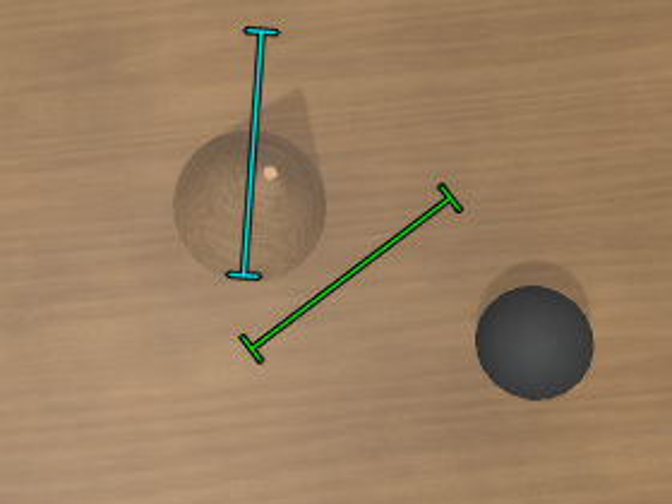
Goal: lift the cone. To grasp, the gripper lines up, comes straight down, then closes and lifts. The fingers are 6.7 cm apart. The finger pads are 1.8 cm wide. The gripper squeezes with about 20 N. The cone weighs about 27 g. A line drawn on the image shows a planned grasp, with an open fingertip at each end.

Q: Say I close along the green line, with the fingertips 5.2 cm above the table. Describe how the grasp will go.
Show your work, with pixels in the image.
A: Open fingertips: [251, 348] and [450, 198]
Way in: clear.
Between the pads: nothing. They close 1.6 cm to the side of it.
Answer: The fingers miss it, and close on air.
